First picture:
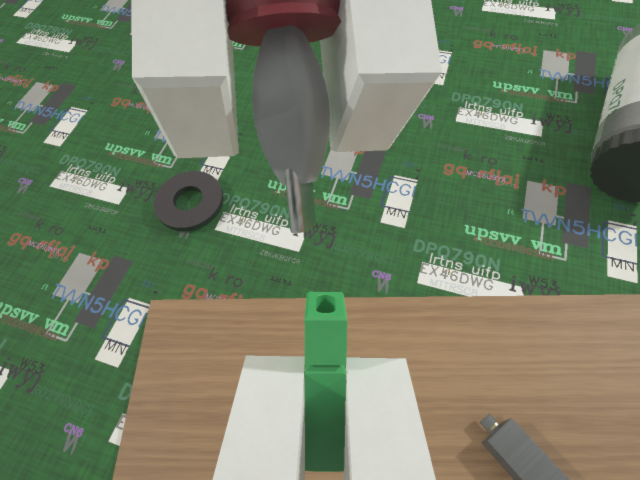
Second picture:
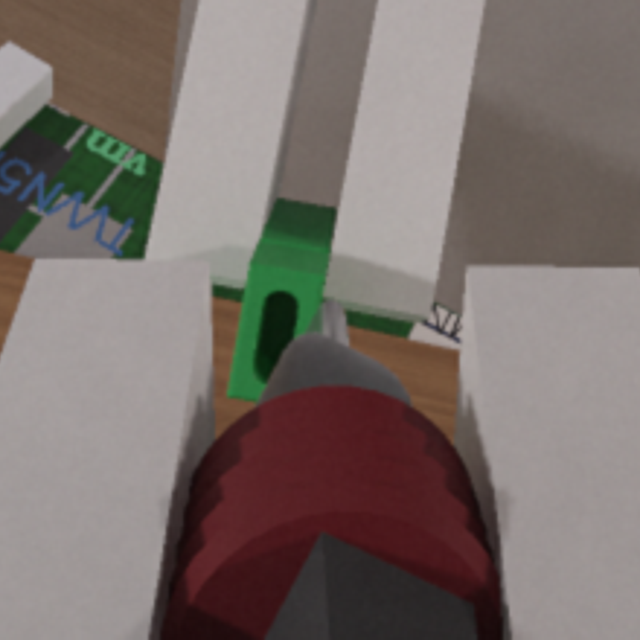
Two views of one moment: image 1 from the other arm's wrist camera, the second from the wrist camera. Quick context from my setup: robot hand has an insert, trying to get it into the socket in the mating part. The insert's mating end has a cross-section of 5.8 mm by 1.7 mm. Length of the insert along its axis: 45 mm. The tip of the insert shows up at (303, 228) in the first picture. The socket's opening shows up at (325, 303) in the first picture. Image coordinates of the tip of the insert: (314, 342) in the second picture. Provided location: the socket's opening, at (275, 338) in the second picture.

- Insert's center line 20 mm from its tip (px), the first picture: (287, 53)
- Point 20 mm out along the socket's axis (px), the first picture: (326, 153)
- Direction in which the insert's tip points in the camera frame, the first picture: [0.09, 0.98, 0.20]
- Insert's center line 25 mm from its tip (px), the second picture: (331, 570)
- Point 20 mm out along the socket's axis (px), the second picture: (242, 456)
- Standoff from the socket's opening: 11.1 mm
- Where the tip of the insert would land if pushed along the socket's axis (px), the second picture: (323, 291)
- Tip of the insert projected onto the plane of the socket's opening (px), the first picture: (304, 314)
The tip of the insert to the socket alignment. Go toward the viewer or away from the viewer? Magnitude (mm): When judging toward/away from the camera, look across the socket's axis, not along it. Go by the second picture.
Away, 3.9 mm
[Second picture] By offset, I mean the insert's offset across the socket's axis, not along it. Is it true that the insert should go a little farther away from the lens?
Yes
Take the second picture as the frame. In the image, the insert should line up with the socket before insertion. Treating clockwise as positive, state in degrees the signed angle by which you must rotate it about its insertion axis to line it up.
-18°
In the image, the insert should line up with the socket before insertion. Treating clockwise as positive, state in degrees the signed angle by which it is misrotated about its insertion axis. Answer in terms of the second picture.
+18°
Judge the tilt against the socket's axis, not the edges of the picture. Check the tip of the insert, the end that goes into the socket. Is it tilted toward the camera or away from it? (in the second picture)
Toward the camera
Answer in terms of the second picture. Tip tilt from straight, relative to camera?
2° toward the camera.
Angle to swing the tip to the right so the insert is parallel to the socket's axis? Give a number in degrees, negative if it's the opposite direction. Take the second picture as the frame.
5
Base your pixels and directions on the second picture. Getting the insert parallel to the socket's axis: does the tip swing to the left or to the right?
Right
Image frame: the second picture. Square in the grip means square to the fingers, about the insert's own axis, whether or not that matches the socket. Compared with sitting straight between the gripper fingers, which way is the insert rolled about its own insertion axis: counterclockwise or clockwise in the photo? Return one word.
clockwise
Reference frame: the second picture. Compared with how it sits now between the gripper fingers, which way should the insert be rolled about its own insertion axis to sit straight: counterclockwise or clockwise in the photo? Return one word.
counterclockwise
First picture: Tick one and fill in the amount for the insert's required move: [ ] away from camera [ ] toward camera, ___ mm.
Away from camera, 3.8 mm
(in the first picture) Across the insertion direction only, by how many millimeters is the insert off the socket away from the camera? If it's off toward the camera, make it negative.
-3.8 mm
